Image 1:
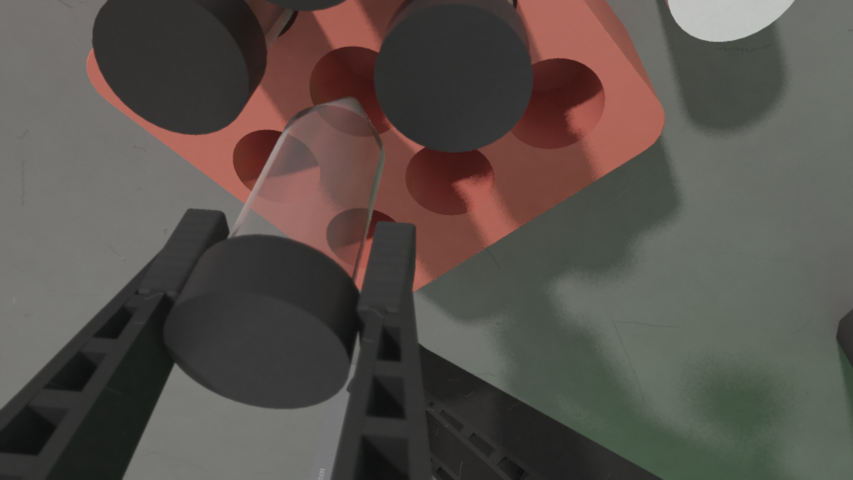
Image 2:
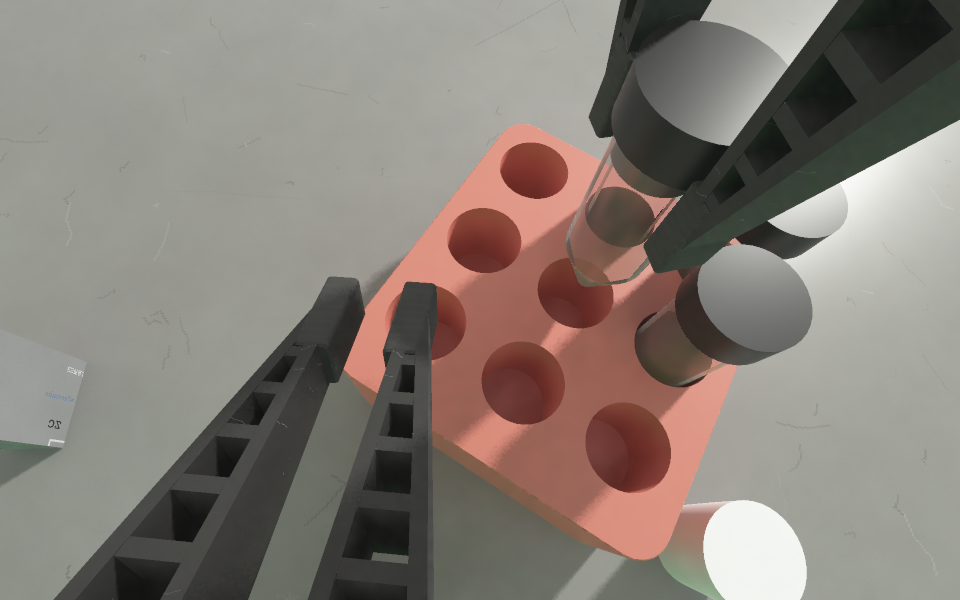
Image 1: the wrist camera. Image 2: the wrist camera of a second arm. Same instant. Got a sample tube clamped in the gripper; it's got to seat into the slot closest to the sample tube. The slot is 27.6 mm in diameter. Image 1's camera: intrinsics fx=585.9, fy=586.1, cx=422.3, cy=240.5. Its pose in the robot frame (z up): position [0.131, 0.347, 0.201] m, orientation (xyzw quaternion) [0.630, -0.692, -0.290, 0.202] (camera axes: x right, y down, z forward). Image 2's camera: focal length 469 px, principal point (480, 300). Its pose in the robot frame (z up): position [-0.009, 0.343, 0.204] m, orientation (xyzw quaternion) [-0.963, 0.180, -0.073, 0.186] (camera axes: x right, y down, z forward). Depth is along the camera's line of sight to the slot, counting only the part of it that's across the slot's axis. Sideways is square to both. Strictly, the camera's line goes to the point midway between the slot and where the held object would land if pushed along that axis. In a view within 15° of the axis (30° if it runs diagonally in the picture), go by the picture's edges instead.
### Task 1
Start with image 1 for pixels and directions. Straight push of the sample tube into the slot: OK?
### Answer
Yes. It's lined up and straight, so slide it straight in.
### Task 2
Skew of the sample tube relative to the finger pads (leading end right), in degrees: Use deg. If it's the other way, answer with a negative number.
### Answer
0
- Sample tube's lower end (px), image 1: (349, 106)
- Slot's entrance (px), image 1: (358, 94)
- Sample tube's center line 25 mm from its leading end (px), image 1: (330, 158)
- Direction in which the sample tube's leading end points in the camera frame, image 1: [0.09, -0.65, 0.75]
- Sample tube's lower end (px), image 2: (586, 278)
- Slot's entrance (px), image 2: (575, 291)
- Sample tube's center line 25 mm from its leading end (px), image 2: (610, 241)
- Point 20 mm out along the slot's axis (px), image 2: (592, 266)
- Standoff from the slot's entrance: 9.8 mm
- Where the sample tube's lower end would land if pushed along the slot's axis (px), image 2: (578, 290)
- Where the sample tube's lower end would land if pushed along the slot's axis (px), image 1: (356, 90)
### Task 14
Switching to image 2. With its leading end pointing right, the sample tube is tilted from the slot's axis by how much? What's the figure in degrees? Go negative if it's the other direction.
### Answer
0
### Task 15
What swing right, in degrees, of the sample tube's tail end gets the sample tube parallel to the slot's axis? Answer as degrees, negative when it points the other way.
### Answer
0
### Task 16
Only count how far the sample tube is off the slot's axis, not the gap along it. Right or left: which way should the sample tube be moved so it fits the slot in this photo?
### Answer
left
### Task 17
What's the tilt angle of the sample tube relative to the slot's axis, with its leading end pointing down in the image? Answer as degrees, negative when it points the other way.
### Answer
0
